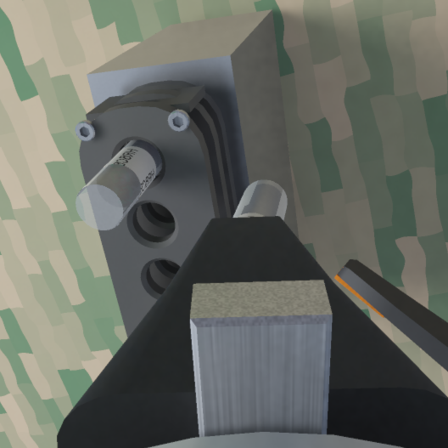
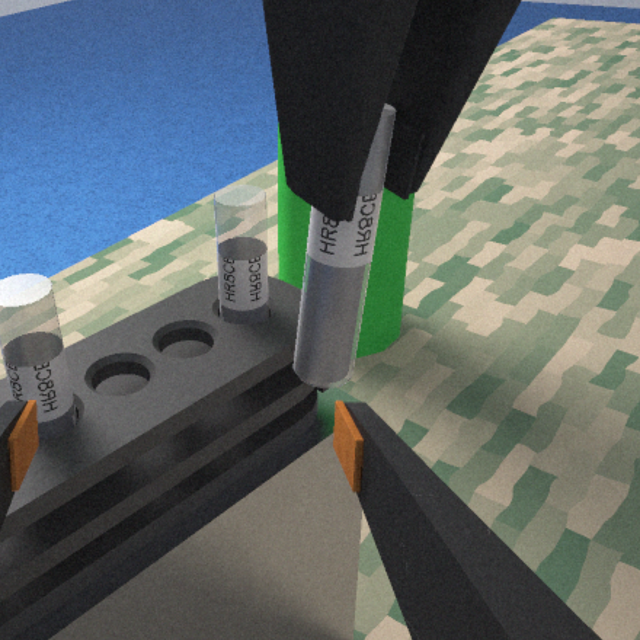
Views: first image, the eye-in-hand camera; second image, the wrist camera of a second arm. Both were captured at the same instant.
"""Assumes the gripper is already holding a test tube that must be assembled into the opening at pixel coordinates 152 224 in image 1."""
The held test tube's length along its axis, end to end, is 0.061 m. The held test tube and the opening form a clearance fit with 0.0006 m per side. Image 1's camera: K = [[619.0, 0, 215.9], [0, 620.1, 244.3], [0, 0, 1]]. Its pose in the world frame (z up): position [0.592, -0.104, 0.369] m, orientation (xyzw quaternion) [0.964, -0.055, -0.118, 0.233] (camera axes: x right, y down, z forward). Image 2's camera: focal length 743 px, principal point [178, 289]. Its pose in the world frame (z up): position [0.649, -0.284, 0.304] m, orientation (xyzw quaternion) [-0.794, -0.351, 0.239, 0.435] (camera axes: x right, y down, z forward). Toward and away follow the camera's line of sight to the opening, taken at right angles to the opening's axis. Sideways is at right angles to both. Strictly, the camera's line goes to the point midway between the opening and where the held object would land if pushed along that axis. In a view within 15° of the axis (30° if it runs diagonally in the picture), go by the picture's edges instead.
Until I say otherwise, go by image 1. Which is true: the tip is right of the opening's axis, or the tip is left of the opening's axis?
right

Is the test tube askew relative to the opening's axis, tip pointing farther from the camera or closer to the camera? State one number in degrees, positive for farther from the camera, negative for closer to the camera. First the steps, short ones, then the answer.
If it were straight, the test tube would be seen about 25° from end-on
It's seen about 19° from end-on
Its back end leans 25 - 19 = 6° closer to the camera, so its tip points farther from the camera
Final answer: 6

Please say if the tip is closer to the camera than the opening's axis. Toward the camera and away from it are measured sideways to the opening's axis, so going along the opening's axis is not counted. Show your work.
Image 1: tip at [265, 200], opening at [152, 224]
Image 2: tip at [322, 372], opening at [185, 338]
Let g be the gap along the axis, d the offset away from image 1's camera, and s the offset to the right in image 1
s ≈ 28.1 mm
In image 1 it looks -25.0 mm out along the axis: 0.52 g + 0.84 d - 0.11 s = -25.0
In image 2 it looks -10.5 mm out along the axis: 0.83 g - 0.03 d - 0.56 s = -10.5
Solving: g = 5.2 mm, d = -29.3 mm
Final answer: yes
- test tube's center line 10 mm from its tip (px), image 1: [261, 211]
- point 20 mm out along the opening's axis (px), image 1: [133, 253]
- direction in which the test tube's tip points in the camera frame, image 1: [0.18, -0.38, 0.91]
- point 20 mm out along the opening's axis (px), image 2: [180, 272]
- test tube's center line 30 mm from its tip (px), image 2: [338, 255]
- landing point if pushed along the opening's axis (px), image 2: [321, 390]
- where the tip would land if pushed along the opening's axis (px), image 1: [267, 193]
